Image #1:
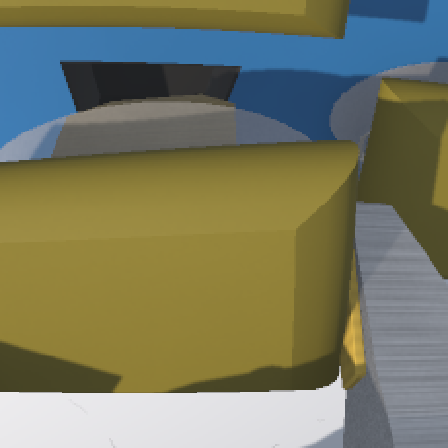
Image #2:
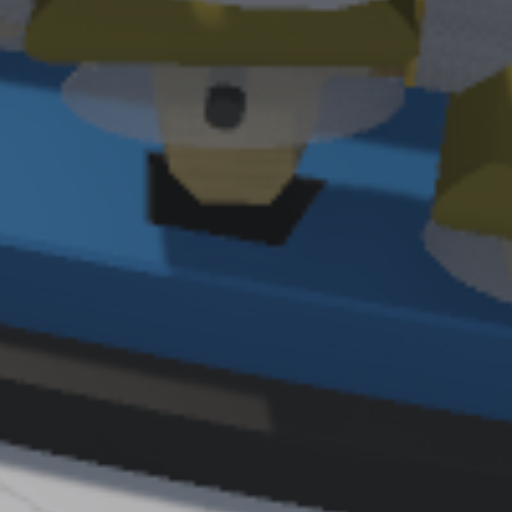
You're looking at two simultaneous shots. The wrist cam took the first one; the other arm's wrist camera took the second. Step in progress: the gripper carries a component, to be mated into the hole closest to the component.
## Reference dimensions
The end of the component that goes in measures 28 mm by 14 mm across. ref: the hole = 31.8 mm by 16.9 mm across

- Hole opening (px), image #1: [149, 106]
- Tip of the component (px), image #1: [159, 117]
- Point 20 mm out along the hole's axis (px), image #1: [145, 162]
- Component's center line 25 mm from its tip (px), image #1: [146, 195]
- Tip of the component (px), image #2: [236, 186]
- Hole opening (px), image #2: [225, 198]
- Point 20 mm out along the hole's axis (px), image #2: [228, 112]
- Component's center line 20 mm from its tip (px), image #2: [232, 97]
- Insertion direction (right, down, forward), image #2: [0.00, 0.71, 0.70]
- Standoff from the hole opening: 3.7 mm
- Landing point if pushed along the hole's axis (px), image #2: [235, 202]
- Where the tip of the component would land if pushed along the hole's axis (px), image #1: [159, 108]
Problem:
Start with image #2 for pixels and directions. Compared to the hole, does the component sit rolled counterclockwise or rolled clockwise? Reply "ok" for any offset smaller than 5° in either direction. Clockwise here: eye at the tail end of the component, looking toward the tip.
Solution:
Counterclockwise
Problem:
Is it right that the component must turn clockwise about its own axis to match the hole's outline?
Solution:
Yes
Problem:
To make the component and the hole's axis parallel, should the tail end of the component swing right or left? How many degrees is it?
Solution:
Right, 4°
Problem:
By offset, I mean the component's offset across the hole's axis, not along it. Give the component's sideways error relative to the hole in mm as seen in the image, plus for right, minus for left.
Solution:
+1.8 mm
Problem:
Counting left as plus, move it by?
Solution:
1.8 mm
